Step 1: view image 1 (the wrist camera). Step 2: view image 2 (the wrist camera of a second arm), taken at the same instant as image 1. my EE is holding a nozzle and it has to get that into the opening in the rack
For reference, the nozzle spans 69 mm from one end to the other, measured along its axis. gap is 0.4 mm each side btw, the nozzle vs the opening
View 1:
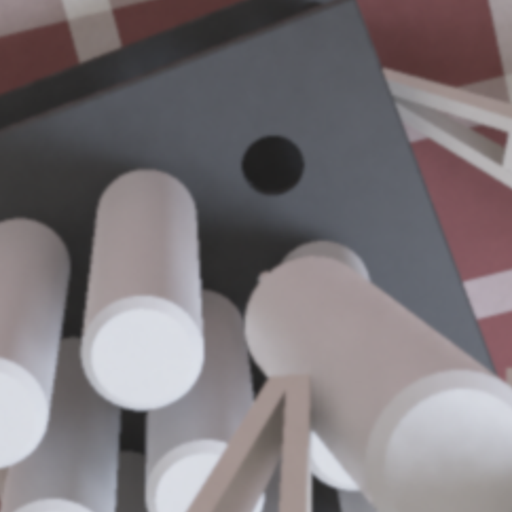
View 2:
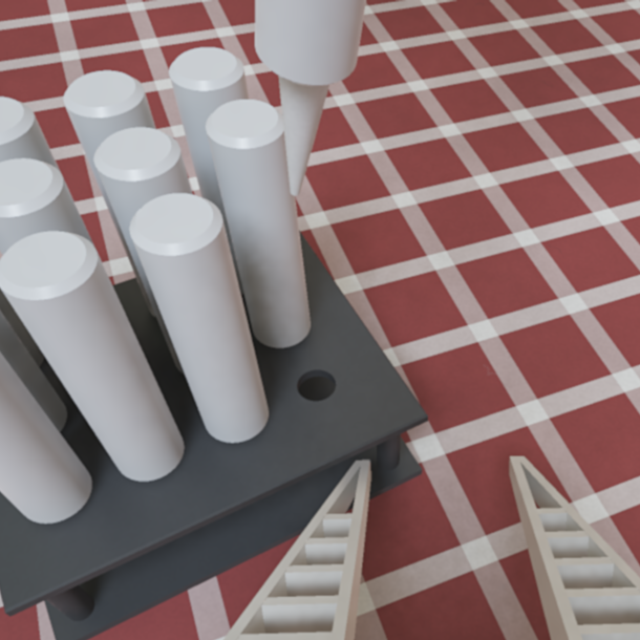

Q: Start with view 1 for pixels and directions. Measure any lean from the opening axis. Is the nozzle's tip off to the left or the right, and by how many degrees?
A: The left, 8.6°

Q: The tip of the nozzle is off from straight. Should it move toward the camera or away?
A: toward

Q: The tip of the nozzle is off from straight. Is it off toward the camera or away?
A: away

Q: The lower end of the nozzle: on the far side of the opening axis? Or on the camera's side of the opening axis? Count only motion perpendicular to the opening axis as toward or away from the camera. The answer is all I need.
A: Camera's side

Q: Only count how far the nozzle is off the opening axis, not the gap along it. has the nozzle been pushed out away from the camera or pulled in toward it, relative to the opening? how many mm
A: pulled in toward the camera, 0.9 mm
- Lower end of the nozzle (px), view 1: (266, 279)
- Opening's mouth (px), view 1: (272, 165)
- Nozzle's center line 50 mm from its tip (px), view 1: (386, 394)
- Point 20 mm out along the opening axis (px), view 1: (282, 213)
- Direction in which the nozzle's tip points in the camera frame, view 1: [-0.22, -0.14, 0.97]
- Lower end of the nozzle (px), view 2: (295, 192)
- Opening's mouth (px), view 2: (316, 385)
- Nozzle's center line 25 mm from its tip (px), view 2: (308, 31)
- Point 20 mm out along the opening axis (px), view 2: (307, 316)
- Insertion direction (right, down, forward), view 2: [-0.05, 0.56, 0.83]
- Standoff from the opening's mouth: 43.7 mm
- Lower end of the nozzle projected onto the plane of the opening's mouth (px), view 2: (317, 372)
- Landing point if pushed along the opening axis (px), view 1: (247, 163)
